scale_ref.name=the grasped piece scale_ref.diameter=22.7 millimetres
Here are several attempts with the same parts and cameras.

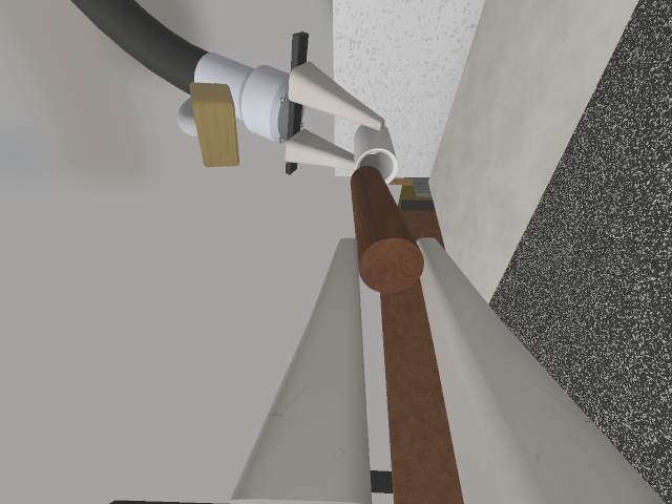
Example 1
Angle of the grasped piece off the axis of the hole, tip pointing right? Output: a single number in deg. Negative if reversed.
-3
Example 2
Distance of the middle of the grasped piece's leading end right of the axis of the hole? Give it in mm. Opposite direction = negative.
-8.3
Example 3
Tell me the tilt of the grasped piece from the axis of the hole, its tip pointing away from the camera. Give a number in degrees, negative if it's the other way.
15
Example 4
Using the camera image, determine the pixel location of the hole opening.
(376, 169)
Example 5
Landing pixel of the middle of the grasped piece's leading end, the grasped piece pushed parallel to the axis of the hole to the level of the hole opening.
(365, 169)

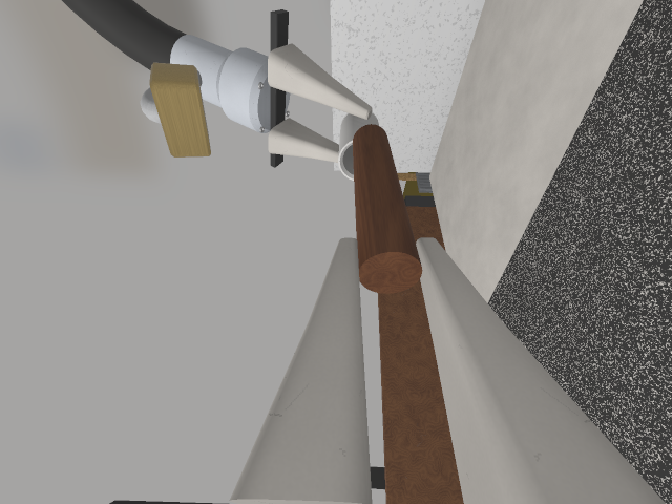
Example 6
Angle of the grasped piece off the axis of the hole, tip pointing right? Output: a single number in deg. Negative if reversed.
-1
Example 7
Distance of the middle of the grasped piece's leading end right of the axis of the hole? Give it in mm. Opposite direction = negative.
6.7
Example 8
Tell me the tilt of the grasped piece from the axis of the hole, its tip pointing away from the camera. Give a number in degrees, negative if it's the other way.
1
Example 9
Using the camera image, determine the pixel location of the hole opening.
(361, 161)
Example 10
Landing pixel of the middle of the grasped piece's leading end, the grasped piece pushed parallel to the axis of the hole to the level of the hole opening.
(369, 140)
